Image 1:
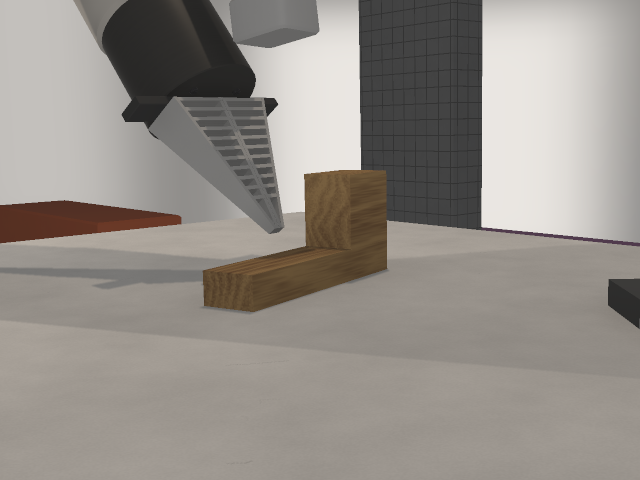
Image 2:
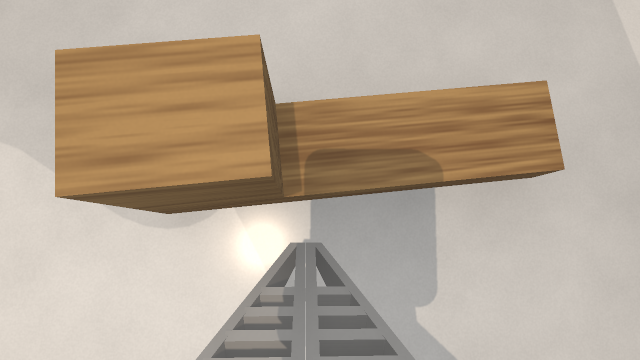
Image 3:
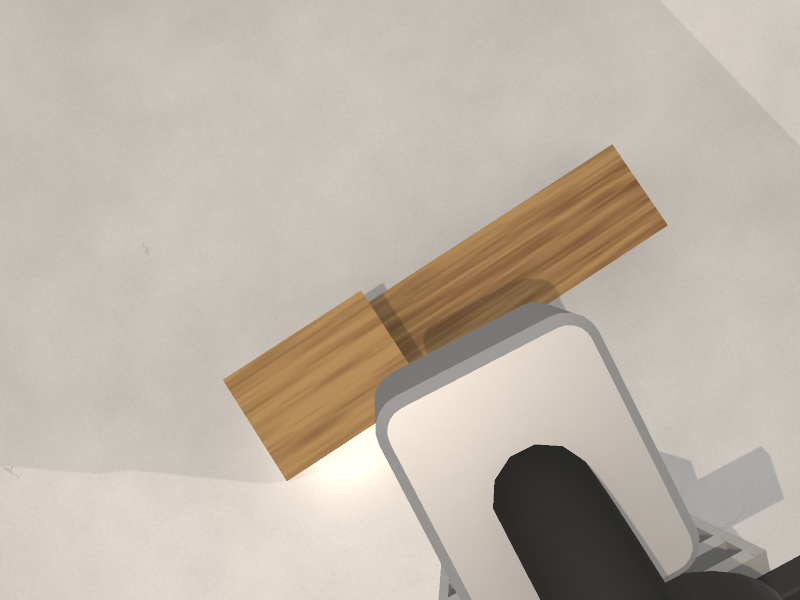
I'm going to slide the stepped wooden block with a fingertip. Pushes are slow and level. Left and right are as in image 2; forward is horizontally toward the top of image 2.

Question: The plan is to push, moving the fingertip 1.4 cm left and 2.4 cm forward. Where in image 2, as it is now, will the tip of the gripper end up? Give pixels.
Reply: (255, 164)

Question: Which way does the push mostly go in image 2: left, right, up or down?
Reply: up

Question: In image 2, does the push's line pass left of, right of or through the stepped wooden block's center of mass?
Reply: Left of it

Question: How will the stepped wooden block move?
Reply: It slides, and turns clockwise by about 10° (seen from above).
